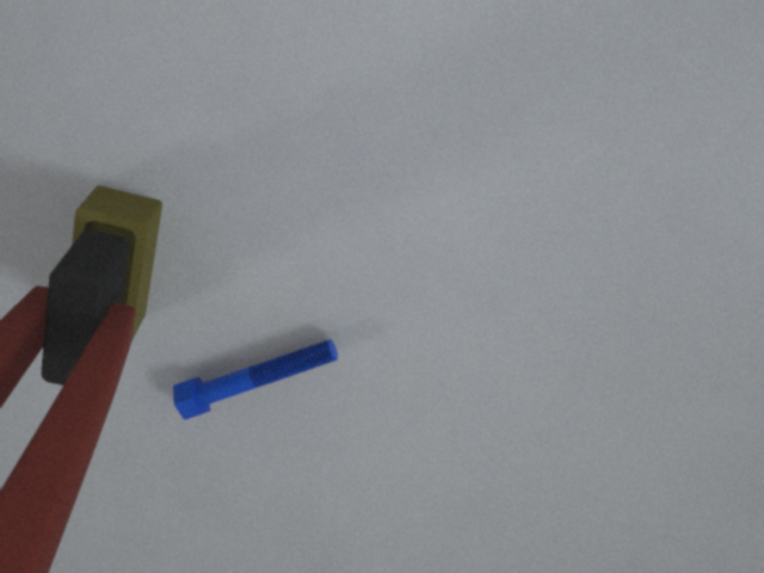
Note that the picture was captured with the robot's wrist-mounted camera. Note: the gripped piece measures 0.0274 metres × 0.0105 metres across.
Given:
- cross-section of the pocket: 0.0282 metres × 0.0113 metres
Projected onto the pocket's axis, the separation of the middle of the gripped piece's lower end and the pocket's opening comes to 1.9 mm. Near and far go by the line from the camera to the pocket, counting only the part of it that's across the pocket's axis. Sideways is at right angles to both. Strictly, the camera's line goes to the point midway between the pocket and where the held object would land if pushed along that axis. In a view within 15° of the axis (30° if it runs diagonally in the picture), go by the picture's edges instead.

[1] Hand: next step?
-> It's lined up and straight, so guide it straight in.
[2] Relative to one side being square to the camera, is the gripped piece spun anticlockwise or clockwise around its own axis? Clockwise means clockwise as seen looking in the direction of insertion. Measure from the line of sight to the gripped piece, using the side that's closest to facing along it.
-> anticlockwise
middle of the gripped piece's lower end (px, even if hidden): [100, 285]
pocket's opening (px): [104, 280]
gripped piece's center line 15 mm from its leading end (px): [79, 319]
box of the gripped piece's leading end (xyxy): [76, 230, 127, 337]
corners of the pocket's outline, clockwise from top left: [84, 218], [137, 230], [122, 337], [73, 326]
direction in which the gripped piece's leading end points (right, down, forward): [0.00, -0.48, 0.88]
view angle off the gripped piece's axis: 34 degrees
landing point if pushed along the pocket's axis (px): [103, 281]
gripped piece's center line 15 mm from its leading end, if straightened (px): [78, 319]
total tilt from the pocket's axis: 0 degrees
